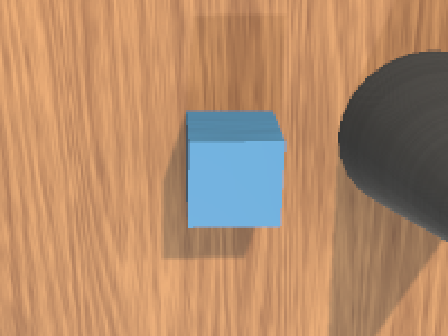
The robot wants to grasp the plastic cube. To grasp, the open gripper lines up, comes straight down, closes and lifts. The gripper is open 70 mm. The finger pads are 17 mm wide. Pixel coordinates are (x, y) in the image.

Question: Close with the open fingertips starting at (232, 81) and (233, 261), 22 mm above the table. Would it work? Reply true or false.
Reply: true
